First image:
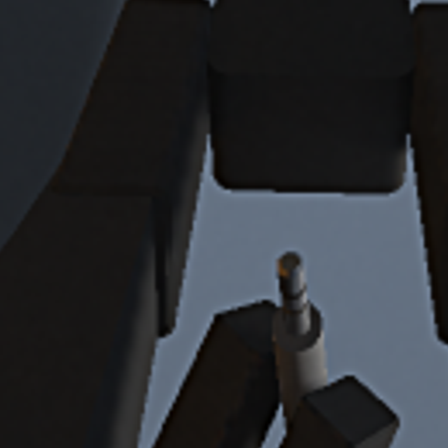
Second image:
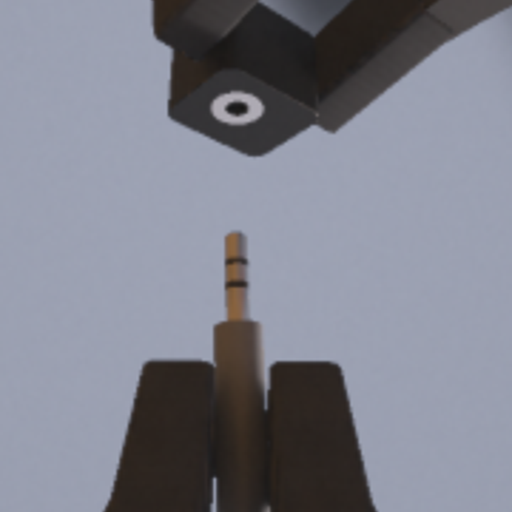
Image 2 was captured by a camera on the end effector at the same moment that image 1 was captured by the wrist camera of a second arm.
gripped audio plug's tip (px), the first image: (289, 262)
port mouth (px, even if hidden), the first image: (289, 134)
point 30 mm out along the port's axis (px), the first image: (288, 295)
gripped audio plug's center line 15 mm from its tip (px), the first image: (297, 329)
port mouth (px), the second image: (237, 108)
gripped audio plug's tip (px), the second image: (235, 235)
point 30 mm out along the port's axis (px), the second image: (235, 274)
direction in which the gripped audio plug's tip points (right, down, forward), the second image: [-0.02, -0.88, 0.47]
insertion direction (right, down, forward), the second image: [0.02, -0.85, 0.53]
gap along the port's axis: 23.4 mm
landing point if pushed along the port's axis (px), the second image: (237, 109)
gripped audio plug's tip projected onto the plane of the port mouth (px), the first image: (290, 132)
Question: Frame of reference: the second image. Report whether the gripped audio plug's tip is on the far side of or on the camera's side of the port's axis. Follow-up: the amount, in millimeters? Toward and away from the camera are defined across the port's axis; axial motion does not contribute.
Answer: 0.3 mm to the far side
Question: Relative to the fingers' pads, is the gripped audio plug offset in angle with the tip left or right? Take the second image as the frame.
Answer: left
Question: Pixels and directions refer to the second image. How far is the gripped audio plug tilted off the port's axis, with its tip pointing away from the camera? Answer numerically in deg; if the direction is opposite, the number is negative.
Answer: -4.0
